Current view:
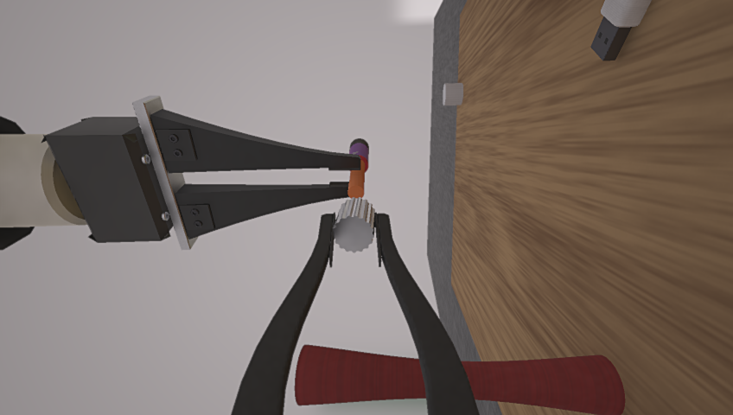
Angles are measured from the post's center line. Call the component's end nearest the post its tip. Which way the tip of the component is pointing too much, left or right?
It points too much to the right.
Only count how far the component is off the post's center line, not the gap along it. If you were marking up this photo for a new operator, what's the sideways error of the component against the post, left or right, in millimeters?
Right, 1 mm
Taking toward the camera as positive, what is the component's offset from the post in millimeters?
4 mm
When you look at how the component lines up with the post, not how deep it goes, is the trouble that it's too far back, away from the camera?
No
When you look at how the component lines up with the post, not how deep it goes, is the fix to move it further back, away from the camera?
Yes
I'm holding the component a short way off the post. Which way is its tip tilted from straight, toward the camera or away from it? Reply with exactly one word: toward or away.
away
